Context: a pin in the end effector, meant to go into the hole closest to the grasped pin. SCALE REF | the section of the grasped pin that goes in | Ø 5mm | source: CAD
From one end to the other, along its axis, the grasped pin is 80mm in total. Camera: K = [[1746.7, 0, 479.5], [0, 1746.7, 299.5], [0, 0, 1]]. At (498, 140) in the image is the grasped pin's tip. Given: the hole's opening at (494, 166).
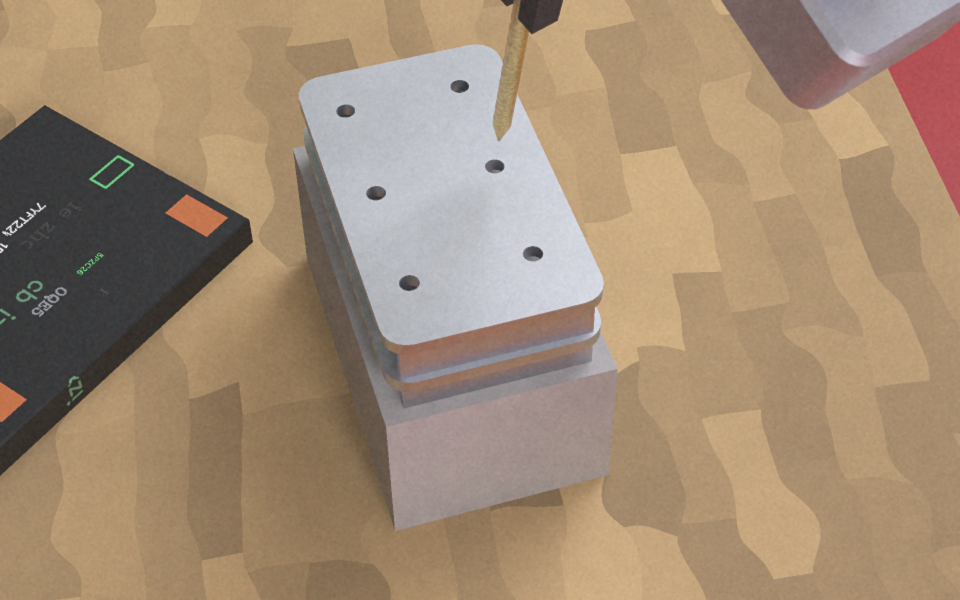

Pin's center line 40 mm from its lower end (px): (516, 44)
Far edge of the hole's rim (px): (494, 159)
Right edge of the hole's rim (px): (504, 166)
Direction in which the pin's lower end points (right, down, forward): [-0.10, 0.50, 0.86]
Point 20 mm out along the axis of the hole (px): (494, 112)
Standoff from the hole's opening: 11.2 mm
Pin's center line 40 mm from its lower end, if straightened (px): (498, 24)
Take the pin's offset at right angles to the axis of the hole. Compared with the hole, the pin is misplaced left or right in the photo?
Right
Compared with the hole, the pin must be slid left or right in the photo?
Left
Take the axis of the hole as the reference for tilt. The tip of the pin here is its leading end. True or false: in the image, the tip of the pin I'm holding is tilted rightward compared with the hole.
False
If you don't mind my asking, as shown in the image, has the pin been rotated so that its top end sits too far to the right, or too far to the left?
Its top end sits 6° too far to the right.
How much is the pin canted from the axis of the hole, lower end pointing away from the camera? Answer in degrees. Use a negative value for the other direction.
+10
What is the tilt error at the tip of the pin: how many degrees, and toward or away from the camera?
10° away from the camera
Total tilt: 12°
